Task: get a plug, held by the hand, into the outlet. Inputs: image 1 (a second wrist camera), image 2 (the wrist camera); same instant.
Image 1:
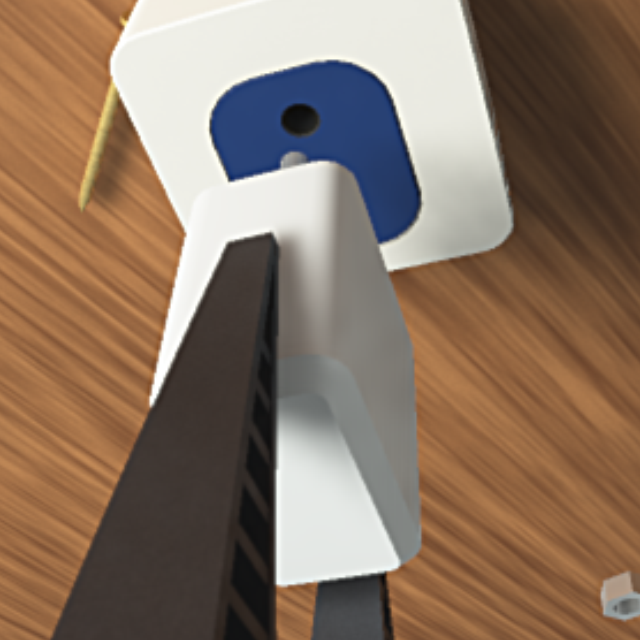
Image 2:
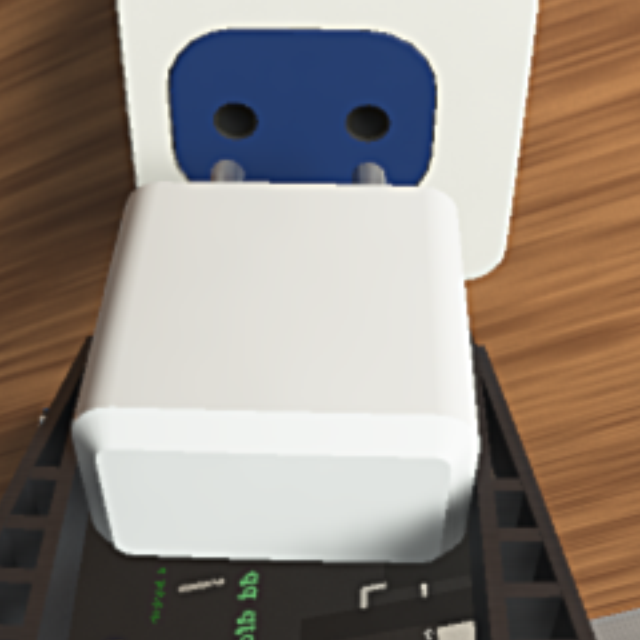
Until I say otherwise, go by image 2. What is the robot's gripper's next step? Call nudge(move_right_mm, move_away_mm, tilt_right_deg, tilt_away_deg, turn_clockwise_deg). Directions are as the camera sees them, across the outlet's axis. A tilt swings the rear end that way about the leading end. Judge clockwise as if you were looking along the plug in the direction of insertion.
nudge(0.0, 0.0, 0, 0, 0)
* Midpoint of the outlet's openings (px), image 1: (317, 167)
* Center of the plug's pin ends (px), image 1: (314, 210)
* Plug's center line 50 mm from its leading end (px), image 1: (297, 457)
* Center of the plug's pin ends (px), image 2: (298, 172)
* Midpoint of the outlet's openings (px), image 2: (301, 122)
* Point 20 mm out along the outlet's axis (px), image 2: (295, 206)
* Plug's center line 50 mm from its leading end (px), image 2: (277, 458)
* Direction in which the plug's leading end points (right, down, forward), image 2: [0.01, -0.69, 0.72]
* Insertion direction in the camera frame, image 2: [0.01, -0.69, 0.72]
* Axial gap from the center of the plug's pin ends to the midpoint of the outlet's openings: 12.3 mm
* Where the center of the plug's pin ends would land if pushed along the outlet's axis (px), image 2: (301, 122)
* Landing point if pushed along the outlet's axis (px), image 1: (317, 167)
